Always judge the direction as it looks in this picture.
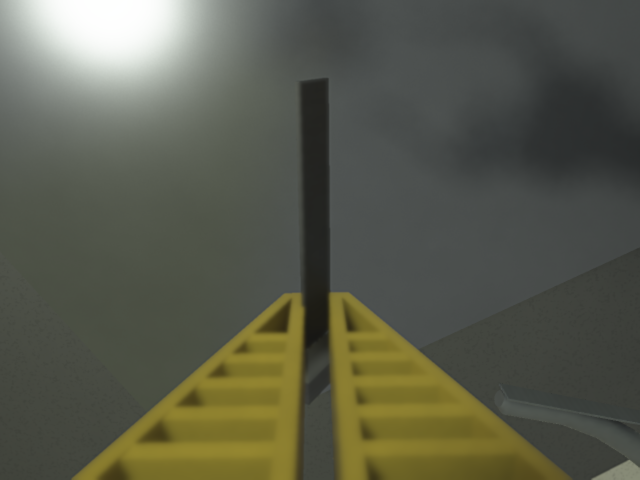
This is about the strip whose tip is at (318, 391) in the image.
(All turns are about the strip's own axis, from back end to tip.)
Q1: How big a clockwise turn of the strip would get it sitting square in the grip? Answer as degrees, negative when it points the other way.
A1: -32
